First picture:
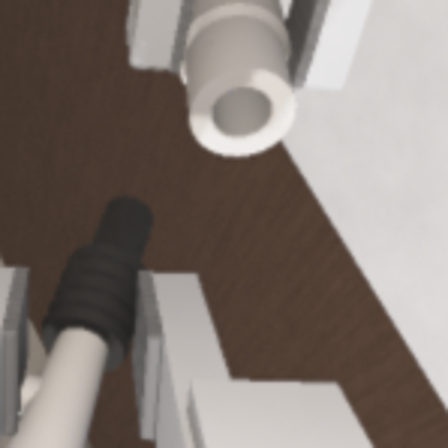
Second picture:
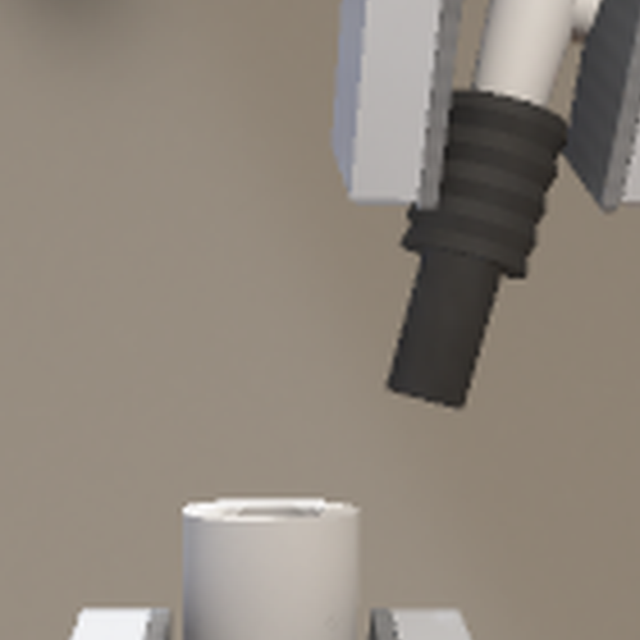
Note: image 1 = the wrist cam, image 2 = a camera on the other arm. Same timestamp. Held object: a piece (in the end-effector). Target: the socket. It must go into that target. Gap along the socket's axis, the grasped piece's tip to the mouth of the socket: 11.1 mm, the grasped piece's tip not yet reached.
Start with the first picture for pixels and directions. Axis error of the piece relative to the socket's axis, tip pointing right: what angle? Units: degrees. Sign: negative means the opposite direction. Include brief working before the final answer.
Tip at (129, 214)
50 mm back along its center line: (54, 423)
If it were straight, that would be at (134, 432)
The difference has a component of 78.4 px left
At about 6.27 px/mm, that's 78.4 / 6.27 = 12.5 mm
Its rear end leans asin(12.5 / 50) = 14° that way, so its tip points right
Answer: 14

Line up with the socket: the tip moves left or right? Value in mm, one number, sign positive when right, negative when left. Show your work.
Tip at (129, 214), socket at (242, 114)
Gap along the axis ≈ 11.1 mm
Pushed straight in, it lands at (128, 177)
Its miss has a component of 118.3 px left
Scale that way ≈ 5.17 px/mm
Offset = 118.3 / 5.17 = 22.9 mm
Answer: 22.9

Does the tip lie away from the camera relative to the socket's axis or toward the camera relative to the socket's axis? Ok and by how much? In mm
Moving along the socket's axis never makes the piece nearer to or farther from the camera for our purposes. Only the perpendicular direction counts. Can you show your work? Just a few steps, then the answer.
The first picture: tip at (129, 214), socket at (242, 114)
The second picture: tip at (423, 399), socket at (270, 509)
Let g be the gap along the axis, d the offset away from the first picture's camera, and s the offset to the right in the first picture
s ≈ -22.9 mm
In the first picture it looks 14.4 mm out along the axis: 0.61 g + 0.79 d + 0.09 s = 14.4
In the second picture it looks 13.3 mm out along the axis: 0.99 g + 0.12 d - 0.03 s = 13.3
Solving: g = 11.3 mm, d = 12.1 mm
Answer: away, 12.1 mm
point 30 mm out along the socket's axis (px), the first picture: (259, 224)
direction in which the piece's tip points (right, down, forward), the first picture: [0.26, -0.75, 0.61]
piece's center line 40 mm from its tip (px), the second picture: (520, 54)
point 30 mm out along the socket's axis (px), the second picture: (271, 223)
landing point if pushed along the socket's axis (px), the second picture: (421, 491)

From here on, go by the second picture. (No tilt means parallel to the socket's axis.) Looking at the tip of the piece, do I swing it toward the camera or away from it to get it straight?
Away

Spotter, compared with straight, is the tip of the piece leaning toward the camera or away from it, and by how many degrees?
Toward the camera, 3°
